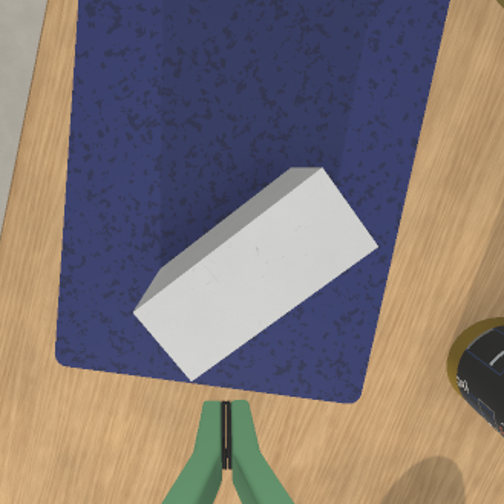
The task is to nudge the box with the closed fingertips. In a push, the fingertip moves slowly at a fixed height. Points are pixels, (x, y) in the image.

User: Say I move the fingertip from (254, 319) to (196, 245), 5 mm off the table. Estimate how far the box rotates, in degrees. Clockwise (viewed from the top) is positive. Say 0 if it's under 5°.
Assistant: 46

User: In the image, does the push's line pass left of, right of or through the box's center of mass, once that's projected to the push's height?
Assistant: Left of it

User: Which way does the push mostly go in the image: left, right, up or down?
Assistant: up
